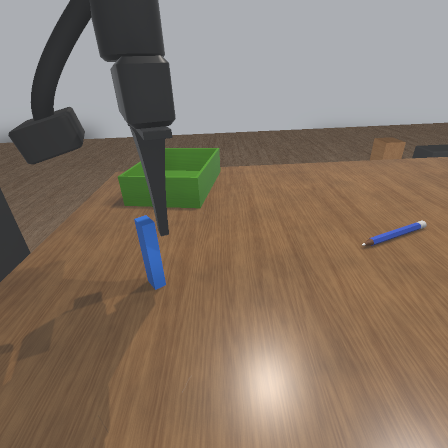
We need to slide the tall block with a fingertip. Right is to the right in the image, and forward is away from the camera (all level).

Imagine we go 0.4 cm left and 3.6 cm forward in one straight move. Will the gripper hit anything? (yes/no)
no
